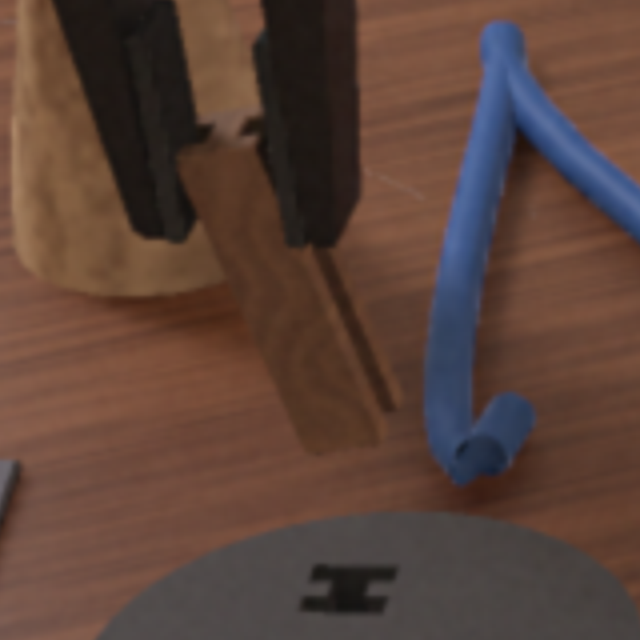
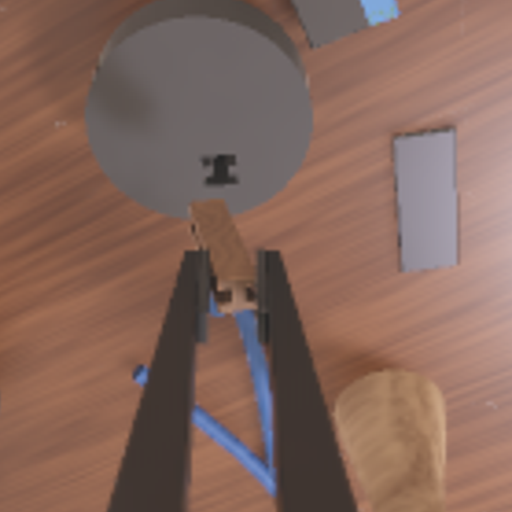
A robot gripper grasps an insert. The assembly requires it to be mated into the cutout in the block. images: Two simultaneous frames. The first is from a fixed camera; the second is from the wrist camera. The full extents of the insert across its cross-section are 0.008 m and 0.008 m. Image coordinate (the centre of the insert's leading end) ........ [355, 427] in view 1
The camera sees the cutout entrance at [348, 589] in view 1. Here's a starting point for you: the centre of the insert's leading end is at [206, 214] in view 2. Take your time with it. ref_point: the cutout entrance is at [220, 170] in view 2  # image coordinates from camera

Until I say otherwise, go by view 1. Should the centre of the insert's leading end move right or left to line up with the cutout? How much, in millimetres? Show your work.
Tip at [355, 427], cutout at [348, 589]
Gap along the axis ≈ 18.2 mm
Pushed straight in, it lands at [380, 585]
Its miss has a component of 32.1 px right
Scale that way ≈ 10.25 px/mm
Offset = 32.1 / 10.25 = 3.1 mm
Answer: 3.1 mm left
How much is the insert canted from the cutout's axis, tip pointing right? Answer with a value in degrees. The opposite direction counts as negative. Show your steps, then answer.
Tip at [355, 427]
30 mm back along its center line: [237, 157]
If it were straight, that would be at [311, 142]
The difference has a component of 75.2 px left
At about 11.16 px/mm, that's 75.2 / 11.16 = 6.7 mm
Its rear end leans asin(6.7 / 30) = 13° that way, so its tip points right
Answer: 13
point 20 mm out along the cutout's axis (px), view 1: [320, 413]
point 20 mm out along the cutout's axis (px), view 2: [219, 215]
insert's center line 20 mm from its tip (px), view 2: [224, 260]
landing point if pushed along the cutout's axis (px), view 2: [207, 173]
